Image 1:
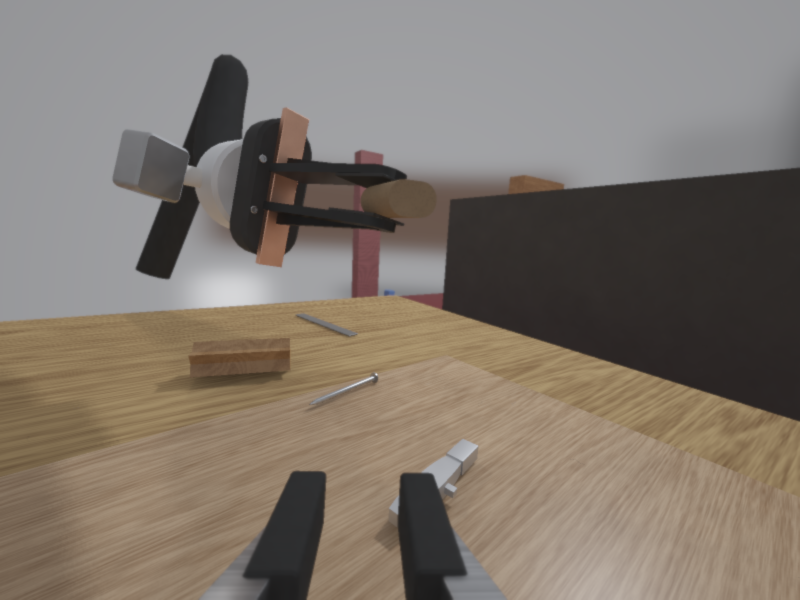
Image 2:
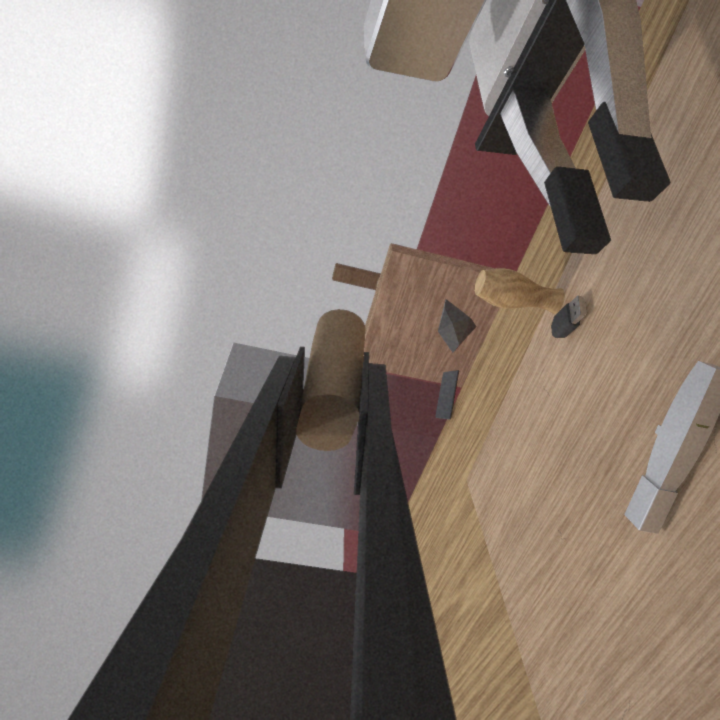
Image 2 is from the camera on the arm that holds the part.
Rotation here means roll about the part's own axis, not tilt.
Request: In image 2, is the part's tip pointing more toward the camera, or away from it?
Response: away
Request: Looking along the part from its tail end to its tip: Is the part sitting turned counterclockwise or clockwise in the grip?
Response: clockwise
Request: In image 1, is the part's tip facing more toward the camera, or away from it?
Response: toward
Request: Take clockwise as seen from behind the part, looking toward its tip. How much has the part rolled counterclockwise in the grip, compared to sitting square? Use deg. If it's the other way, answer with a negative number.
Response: -10.9
